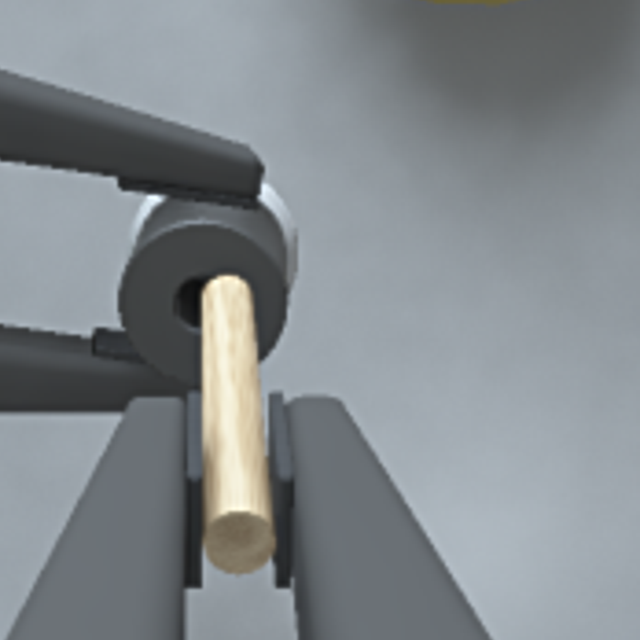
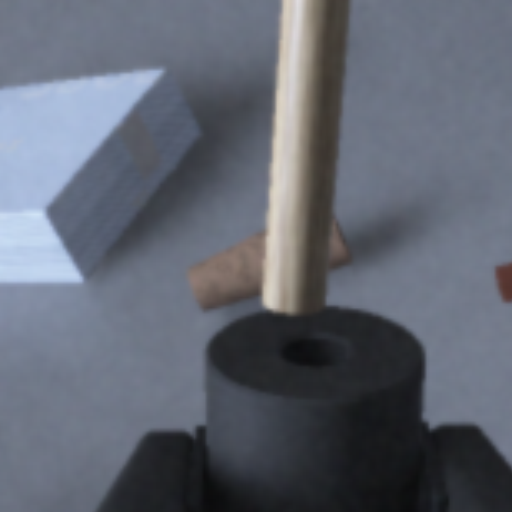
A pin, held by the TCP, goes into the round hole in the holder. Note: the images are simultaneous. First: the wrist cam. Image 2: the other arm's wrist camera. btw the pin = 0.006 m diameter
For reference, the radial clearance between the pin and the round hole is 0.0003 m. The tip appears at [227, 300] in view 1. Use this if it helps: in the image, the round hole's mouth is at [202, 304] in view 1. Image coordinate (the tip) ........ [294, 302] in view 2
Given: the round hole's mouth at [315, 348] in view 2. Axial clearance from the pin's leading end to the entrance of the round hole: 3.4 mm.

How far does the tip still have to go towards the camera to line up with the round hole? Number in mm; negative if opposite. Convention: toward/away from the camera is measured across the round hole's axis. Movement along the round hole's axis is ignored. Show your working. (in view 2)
View 2: tip at [294, 302], round hole at [315, 348]
View 1: tip at [227, 300], round hole at [202, 304]
Let g be the gap along the axis, d the offset away from view 2's camera, and s the offset to the right in view 2
s ≈ -2.0 mm
In view 2 it looks 4.3 mm out along the axis: 0.9 g + 0.44 d = 4.3
In view 1 it looks 2.8 mm across the axis (right is positive): 1.0 d = 2.8
Solving: g = 3.4 mm, d = 2.8 mm
Answer: 2.8
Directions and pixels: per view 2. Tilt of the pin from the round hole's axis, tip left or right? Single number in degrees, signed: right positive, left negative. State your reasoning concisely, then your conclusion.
Tip at [294, 302]
20 mm back along its center line: [310, 94]
If it were straight, that would be at [293, 97]
The difference has a component of 16.1 px right
At about 11.25 px/mm, that's 16.1 / 11.25 = 1.4 mm
Its rear end leans asin(1.4 / 20) = 4° that way, so its tip points left
Answer: -4
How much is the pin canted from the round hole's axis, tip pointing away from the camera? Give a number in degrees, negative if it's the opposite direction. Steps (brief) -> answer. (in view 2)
Tip at [294, 302]
20 mm back along its center line: [310, 94]
If it were straight, that would be at [293, 97]
The difference has a component of 4.1 px farther from the camera
At about 3.01 px/mm, that's 4.1 / 3.01 = 1.4 mm
Its rear end leans asin(1.4 / 20) = 4° that way, so its tip points closer to the camera
Answer: -4
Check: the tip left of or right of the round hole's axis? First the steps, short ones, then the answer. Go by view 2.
Tip at [294, 302], round hole at [315, 348]
Gap along the axis ≈ 3.4 mm
Pushed straight in, it lands at [294, 335]
Its miss has a component of 21.1 px left
Scale that way ≈ 10.62 px/mm
Offset = 21.1 / 10.62 = 2.0 mm
Answer: left
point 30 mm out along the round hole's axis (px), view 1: [187, 375]
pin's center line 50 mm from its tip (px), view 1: [236, 481]
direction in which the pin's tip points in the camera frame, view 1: [0.04, -0.38, 0.93]
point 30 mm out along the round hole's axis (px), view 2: [316, 33]
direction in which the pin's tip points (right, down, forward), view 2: [-0.06, 0.90, 0.43]
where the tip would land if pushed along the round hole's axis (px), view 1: [228, 293]
